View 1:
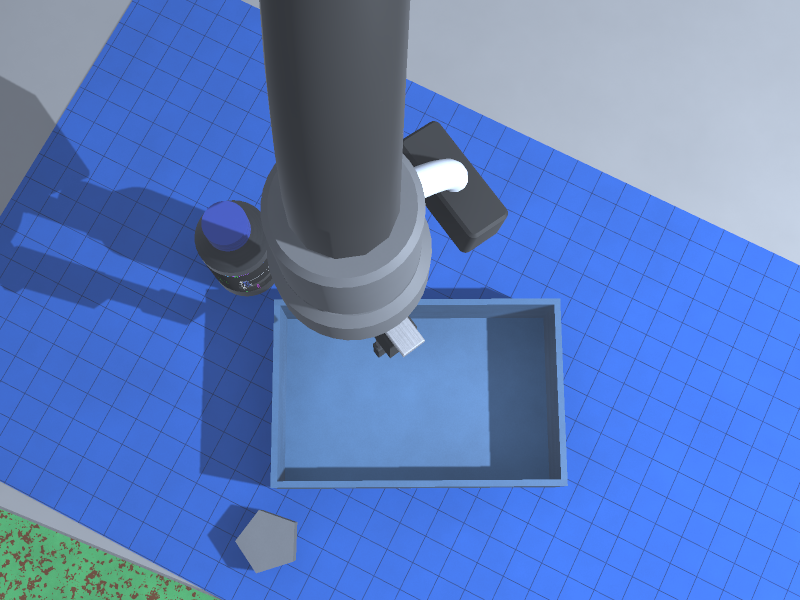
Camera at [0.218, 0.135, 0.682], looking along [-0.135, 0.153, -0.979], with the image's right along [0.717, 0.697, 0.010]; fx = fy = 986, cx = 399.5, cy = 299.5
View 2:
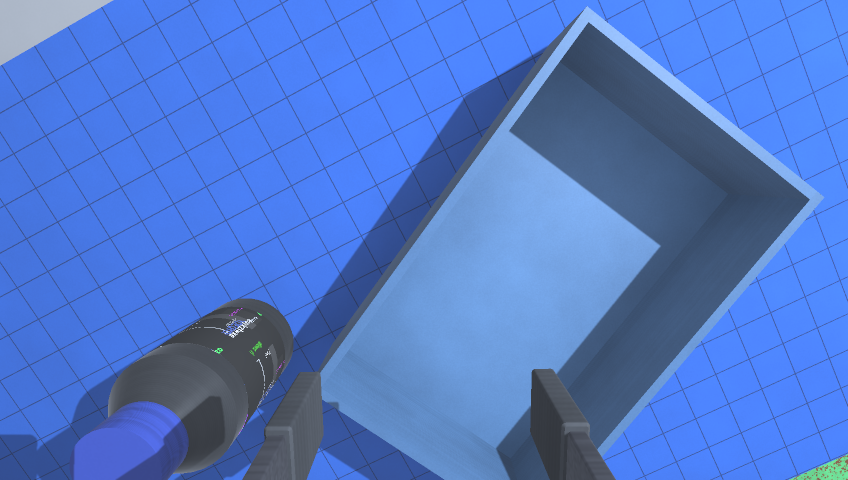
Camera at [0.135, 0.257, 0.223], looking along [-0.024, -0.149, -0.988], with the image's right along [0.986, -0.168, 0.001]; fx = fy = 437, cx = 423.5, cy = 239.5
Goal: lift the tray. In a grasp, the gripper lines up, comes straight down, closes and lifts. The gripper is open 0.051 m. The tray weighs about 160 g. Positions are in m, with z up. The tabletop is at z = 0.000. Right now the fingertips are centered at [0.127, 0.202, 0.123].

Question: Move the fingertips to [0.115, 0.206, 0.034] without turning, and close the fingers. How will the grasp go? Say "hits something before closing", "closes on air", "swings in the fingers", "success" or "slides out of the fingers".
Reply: success

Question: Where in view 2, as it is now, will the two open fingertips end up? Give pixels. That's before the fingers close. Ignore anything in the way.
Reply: [341, 295] and [455, 294]
